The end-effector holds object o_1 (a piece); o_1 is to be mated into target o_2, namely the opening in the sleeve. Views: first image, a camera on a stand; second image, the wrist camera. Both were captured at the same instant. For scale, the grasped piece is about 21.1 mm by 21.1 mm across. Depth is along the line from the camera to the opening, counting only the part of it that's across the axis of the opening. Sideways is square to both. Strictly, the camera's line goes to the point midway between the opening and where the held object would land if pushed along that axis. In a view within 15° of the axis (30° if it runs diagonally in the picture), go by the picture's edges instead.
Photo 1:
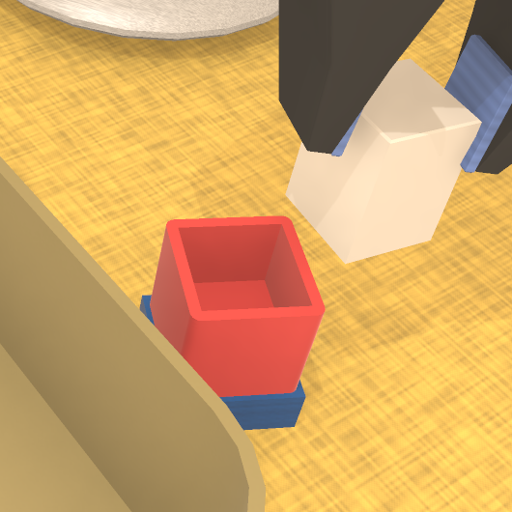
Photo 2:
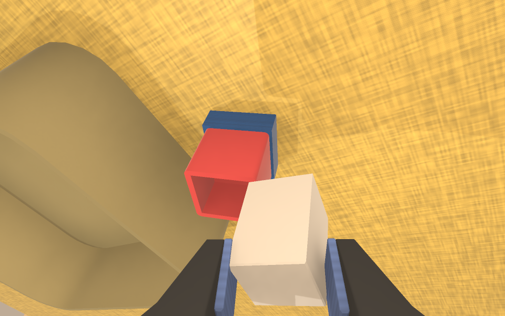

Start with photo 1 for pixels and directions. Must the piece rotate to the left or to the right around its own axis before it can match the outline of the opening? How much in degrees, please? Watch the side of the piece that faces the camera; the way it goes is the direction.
left, 17°
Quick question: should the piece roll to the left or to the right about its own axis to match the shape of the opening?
left
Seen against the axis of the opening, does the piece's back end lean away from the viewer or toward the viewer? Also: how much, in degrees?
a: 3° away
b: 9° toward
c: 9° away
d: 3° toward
a
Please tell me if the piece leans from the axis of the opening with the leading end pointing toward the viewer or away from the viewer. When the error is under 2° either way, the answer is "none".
toward
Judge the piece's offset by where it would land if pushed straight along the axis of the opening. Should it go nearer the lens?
Yes
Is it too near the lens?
No
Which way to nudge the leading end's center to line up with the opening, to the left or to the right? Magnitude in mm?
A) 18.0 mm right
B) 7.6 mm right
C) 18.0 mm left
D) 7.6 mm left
C
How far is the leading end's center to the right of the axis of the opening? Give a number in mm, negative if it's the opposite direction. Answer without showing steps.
+18.0
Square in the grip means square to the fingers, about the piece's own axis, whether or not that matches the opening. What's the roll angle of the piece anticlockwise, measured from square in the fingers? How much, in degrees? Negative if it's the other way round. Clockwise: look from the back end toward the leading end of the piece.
+17
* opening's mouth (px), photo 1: [243, 265]
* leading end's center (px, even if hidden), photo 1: [356, 218]
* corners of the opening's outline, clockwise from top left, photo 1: [178, 227], [281, 223], [312, 305], [201, 311]
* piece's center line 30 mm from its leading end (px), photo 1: [400, 100]
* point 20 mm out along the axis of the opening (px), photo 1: [264, 192]
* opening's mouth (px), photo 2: [223, 198]
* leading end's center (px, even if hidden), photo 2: [289, 199]
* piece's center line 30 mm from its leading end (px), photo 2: [277, 284]
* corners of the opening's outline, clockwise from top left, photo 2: [190, 175], [249, 181], [254, 220], [201, 212]
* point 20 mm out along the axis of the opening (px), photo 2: [206, 245]
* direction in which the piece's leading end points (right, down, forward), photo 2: [0.19, -0.65, 0.74]
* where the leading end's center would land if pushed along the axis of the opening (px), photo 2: [290, 191]
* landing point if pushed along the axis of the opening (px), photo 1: [351, 230]
